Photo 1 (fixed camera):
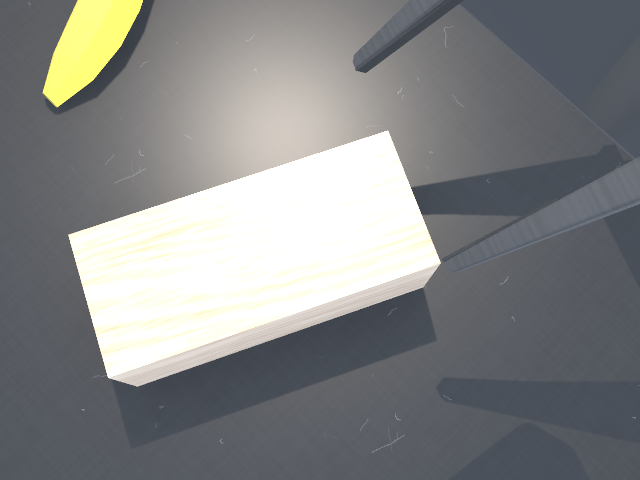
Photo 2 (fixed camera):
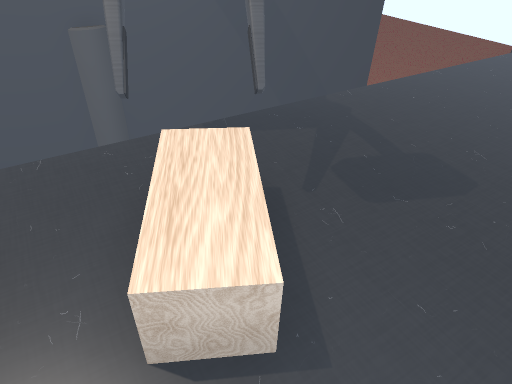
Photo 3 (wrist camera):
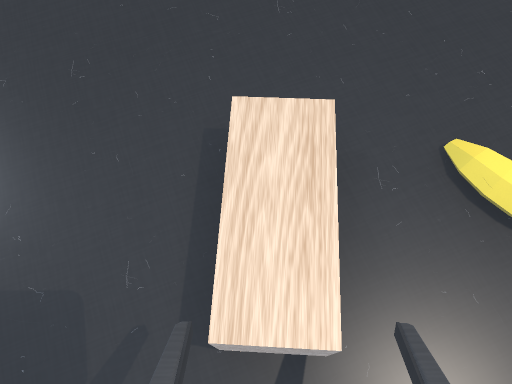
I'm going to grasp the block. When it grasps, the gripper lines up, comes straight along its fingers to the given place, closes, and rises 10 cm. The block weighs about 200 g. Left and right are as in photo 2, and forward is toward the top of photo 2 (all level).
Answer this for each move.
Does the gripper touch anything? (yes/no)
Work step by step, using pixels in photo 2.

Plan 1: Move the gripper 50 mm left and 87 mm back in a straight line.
Path of the gripper's tip: [193, 93] to [33, 173]
Height above the table: 72 mm to 72 mm
Nothing is in the way.
Answer: no
